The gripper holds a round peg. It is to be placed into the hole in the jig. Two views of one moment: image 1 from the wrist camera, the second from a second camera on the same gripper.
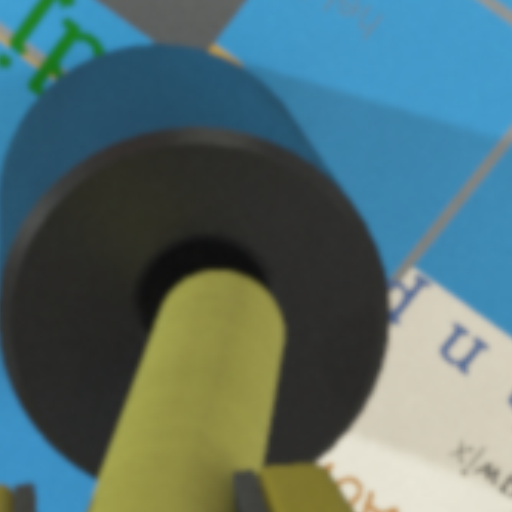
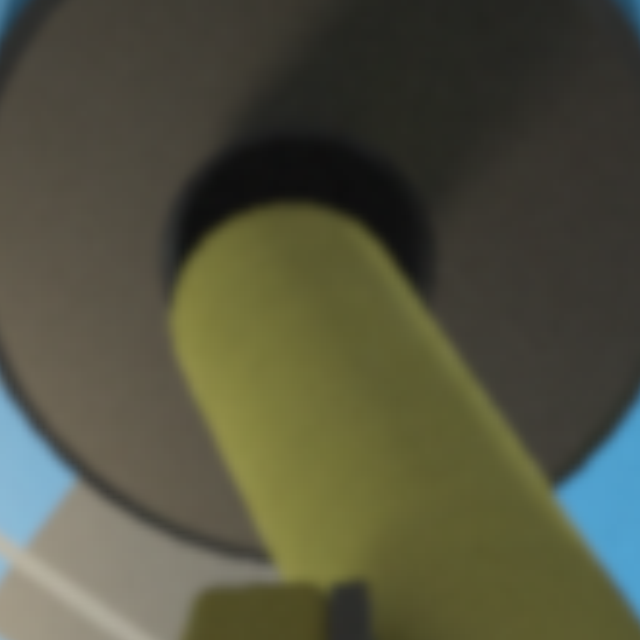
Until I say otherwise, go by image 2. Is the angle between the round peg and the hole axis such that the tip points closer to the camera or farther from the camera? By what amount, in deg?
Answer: Farther, 1°

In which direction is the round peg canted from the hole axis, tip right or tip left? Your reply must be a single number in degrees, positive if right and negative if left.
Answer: -10

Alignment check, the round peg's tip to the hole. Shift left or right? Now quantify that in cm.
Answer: Right, 0.05 cm

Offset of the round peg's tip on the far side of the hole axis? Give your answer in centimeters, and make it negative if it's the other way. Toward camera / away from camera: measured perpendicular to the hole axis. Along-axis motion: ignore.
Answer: 0.03
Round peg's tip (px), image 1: (220, 331)
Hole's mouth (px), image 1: (205, 305)
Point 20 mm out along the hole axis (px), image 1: (225, 366)
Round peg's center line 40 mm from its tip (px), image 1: (180, 480)
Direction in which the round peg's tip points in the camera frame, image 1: [0.26, -0.18, 0.95]
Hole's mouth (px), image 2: (298, 260)
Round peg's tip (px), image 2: (287, 318)
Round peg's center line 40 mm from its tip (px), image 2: (448, 592)
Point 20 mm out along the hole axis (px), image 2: (296, 375)
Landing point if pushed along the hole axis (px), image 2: (288, 264)
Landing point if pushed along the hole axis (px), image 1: (211, 303)
